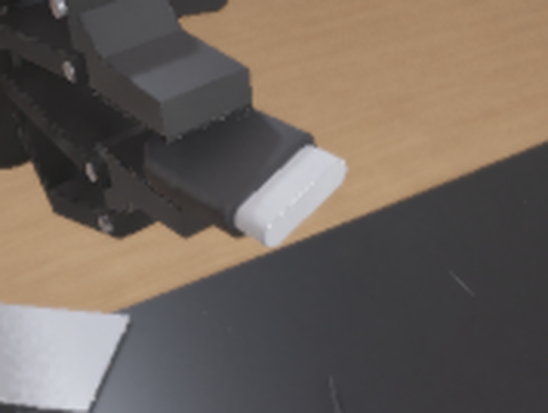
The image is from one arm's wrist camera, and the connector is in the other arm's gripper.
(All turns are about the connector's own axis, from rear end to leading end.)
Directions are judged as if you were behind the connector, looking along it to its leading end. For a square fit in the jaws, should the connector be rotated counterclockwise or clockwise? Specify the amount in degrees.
16° counterclockwise
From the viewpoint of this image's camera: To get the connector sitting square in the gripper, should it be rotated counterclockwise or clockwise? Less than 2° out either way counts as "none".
Clockwise
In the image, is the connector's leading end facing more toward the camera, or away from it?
Toward
